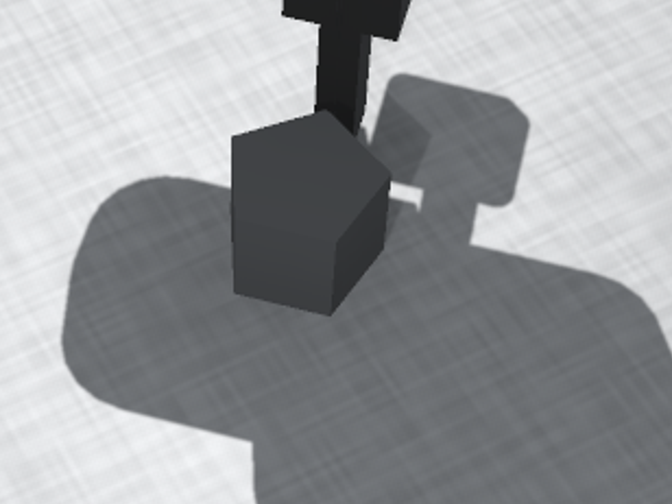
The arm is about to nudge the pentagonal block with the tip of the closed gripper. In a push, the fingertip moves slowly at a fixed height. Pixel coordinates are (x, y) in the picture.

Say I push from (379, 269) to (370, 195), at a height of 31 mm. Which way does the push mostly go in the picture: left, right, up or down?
up

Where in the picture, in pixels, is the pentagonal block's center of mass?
(302, 214)

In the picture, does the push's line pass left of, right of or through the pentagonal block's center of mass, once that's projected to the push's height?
Right of it

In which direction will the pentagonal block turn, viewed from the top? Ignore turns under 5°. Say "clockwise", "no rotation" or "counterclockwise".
counterclockwise
